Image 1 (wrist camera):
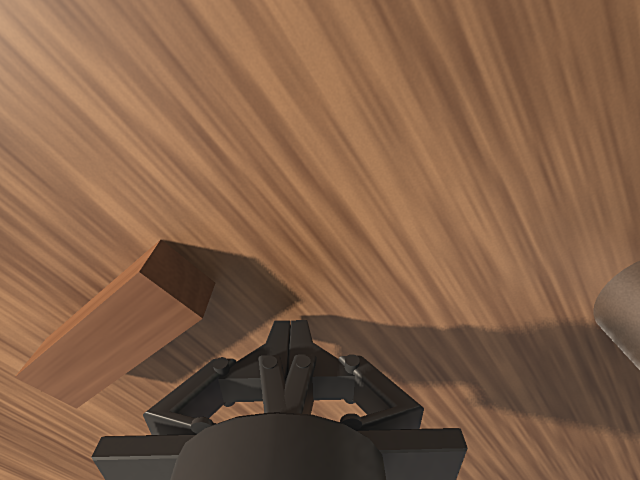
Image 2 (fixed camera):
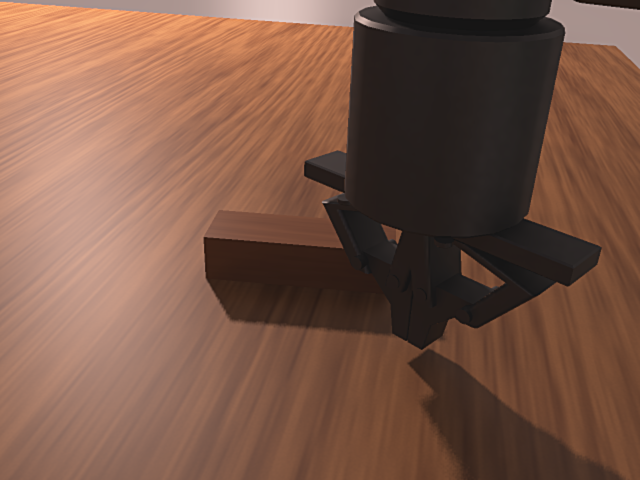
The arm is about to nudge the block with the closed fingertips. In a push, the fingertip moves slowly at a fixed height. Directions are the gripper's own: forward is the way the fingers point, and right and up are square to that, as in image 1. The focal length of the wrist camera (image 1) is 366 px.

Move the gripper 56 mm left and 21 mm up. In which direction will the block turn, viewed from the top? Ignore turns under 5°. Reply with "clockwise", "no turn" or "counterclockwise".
counterclockwise
